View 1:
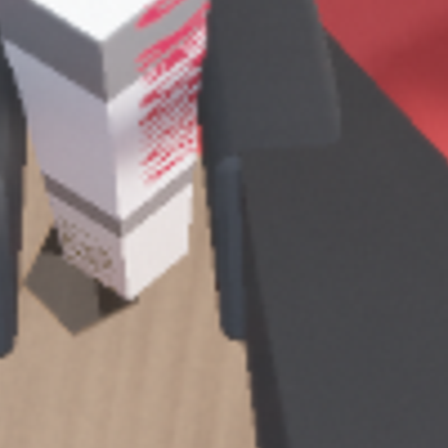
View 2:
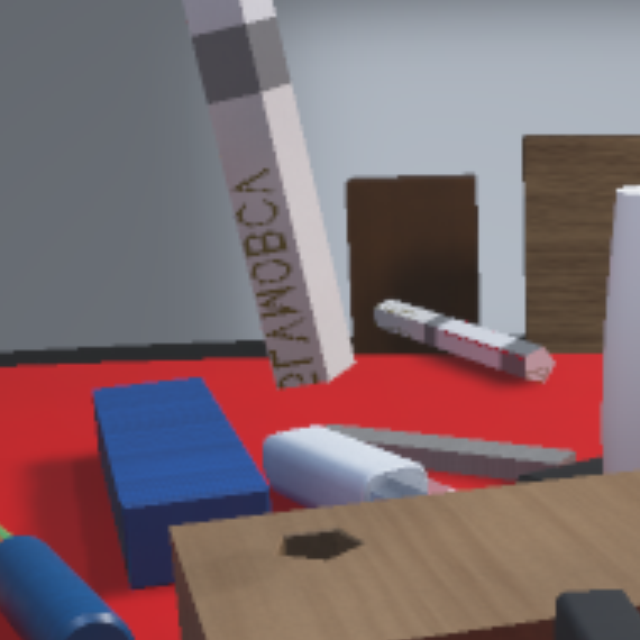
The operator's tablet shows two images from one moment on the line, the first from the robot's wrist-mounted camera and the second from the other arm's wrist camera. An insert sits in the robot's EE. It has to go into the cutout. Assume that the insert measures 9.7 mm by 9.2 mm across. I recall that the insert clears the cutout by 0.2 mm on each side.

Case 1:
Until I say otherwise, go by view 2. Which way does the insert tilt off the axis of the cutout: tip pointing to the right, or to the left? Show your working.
Tip at (311, 373)
30 mm back along its center line: (249, 114)
If it were straight, that would be at (297, 106)
The difference has a component of 47.6 px to the left
At about 9.31 px/mm, that's 47.6 / 9.31 = 5.1 mm
Its back end leans asin(5.1 / 30) = 10° that way, so its tip points to the right
=> Right
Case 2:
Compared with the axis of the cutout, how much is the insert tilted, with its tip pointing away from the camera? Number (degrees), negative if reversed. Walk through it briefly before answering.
If it were straight, the insert would be seen about 77° from end-on
It's seen about 74° from end-on
Its back end leans 77 - 74 = 3° nearer to the camera, so its tip points further from the camera
=> +3
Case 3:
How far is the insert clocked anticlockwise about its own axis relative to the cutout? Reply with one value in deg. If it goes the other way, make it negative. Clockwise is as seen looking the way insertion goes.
+11
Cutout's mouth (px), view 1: (82, 273)
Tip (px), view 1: (125, 237)
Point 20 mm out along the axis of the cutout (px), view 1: (117, 242)
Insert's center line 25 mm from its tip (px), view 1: (120, 182)
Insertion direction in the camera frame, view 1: [-0.26, 0.28, 0.92]
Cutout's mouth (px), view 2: (316, 543)
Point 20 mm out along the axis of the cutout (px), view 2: (307, 376)
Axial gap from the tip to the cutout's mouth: 20.2 mm
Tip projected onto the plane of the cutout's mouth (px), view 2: (320, 541)
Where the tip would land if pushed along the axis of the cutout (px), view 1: (89, 269)
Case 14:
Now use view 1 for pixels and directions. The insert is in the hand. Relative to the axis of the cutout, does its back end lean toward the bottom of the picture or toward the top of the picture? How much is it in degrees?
0°
